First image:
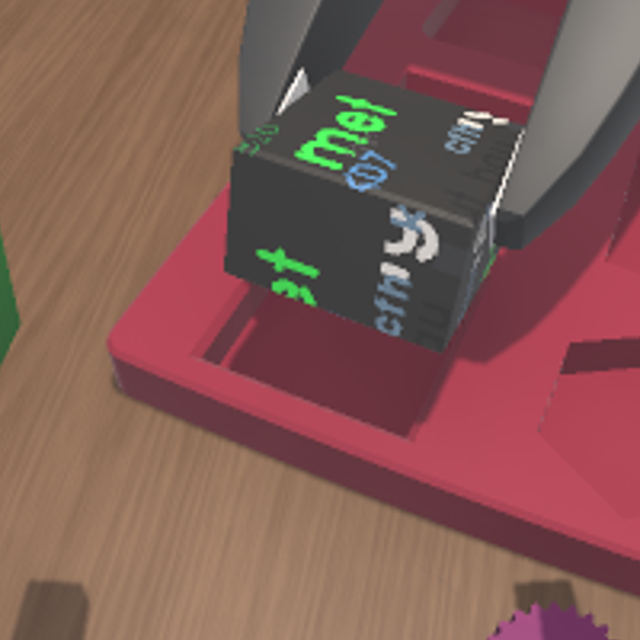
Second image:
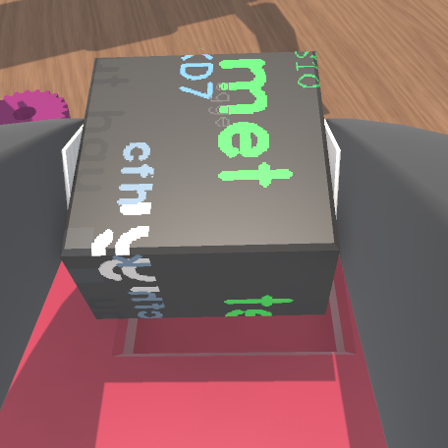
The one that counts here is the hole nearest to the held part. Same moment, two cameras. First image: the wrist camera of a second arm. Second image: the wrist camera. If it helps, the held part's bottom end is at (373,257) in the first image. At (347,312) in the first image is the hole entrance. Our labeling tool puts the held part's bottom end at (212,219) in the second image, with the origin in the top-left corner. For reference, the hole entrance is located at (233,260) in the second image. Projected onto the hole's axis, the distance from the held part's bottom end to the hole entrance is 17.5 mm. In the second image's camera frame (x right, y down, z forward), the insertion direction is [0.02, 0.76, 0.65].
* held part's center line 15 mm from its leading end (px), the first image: (384,197)
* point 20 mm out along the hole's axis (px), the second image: (232,203)
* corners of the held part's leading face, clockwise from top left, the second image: (123,144), (304,139), (320,312), (102,316)
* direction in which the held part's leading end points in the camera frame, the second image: [0.04, 0.58, 0.81]
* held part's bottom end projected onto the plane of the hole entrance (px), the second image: (215,269)
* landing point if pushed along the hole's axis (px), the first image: (370,310)

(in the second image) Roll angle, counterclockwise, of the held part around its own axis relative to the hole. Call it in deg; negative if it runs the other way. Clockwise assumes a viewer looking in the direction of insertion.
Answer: 0.0

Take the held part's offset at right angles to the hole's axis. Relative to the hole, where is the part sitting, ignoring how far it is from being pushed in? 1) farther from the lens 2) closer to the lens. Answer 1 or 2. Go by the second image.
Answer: 2

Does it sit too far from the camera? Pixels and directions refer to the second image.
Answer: No.

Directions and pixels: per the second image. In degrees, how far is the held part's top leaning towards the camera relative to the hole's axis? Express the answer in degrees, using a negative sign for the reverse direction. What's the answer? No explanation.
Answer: 13.5

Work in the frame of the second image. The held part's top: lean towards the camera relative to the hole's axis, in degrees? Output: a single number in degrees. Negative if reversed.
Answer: 13.5

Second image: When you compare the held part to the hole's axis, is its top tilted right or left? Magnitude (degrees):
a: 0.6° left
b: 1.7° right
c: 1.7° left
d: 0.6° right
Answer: c

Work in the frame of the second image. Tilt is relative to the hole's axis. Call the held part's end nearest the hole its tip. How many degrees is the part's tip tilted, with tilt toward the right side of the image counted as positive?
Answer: 1.7°

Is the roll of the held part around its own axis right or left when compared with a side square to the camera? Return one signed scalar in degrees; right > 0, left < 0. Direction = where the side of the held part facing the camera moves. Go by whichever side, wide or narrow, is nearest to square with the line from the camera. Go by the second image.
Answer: -7.2

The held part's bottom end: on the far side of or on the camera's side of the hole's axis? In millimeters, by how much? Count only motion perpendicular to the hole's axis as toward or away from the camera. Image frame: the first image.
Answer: 1 mm to the far side

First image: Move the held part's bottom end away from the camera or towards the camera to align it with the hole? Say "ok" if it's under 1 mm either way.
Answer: ok
